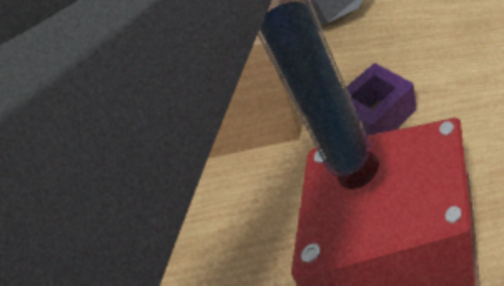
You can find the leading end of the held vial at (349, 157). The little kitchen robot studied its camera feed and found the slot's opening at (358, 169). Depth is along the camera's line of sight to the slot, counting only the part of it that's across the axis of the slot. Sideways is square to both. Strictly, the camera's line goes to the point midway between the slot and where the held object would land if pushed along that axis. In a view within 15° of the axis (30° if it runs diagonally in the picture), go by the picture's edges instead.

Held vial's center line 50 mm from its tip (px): (294, 40)
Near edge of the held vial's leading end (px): (353, 172)
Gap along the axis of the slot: 34.8 mm
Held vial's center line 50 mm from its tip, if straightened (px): (316, 43)
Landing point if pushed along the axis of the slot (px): (366, 215)
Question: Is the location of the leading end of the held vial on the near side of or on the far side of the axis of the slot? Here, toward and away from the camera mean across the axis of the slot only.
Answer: Near side
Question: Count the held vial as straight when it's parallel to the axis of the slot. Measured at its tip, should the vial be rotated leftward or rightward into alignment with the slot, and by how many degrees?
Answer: Leftward, 5°
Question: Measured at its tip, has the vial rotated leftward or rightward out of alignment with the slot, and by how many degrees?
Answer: Rightward, 5°
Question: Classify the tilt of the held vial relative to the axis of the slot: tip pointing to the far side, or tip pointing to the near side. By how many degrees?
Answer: Near side, 4°
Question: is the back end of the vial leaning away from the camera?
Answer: yes
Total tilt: 7°
